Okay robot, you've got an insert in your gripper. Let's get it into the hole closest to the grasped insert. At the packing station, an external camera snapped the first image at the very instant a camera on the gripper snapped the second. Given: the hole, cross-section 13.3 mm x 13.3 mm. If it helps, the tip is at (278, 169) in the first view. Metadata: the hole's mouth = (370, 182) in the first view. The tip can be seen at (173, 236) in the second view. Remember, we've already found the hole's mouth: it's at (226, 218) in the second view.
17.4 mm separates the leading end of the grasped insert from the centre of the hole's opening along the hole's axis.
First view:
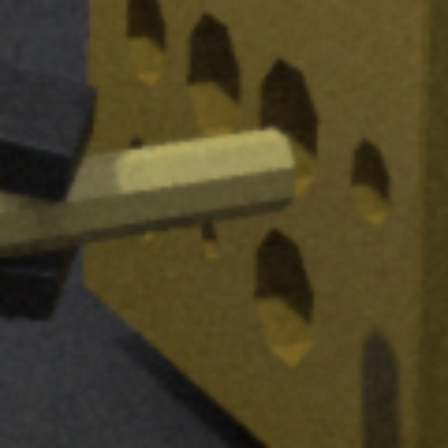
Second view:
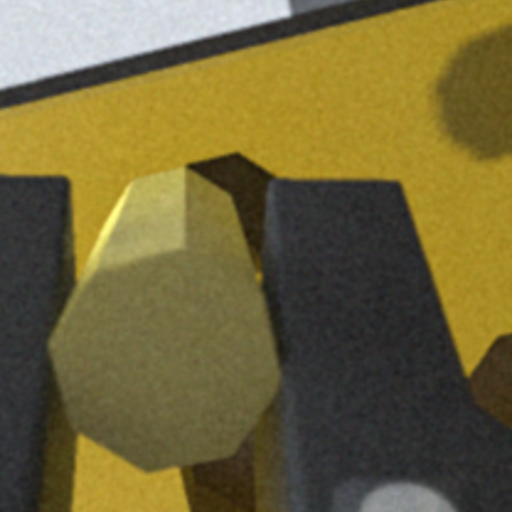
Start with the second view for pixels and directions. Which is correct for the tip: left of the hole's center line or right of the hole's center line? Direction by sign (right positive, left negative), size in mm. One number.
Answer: -5.5
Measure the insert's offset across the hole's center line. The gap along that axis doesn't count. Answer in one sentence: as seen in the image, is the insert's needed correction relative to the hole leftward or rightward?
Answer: Its needed correction is rightward.
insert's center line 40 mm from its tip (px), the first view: (38, 207)
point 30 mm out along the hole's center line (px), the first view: (200, 211)
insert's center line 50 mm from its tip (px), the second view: (166, 349)
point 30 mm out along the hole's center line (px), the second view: (238, 259)
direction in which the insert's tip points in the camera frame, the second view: [0.04, -0.25, 0.97]
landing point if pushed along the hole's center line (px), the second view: (174, 215)
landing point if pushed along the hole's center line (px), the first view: (376, 153)
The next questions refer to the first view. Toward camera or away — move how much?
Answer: 3.5 mm away from the camera.
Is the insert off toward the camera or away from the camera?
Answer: toward the camera
